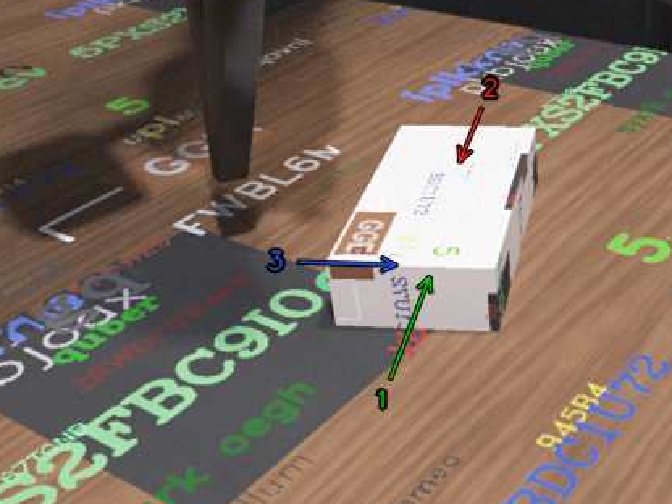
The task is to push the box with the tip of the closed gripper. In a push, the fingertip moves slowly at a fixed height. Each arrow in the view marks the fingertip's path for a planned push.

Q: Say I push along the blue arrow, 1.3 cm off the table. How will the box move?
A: It slides, and turns counterclockwise by about 20° (seen from above).
